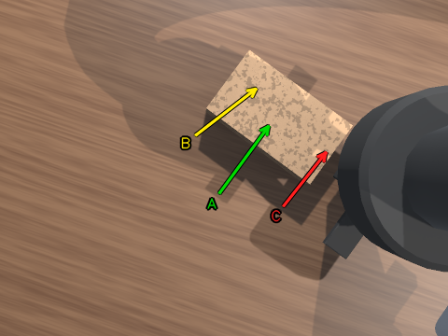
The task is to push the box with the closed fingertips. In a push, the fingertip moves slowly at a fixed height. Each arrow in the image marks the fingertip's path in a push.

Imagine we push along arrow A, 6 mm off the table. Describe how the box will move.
It slides along with almost no turn.
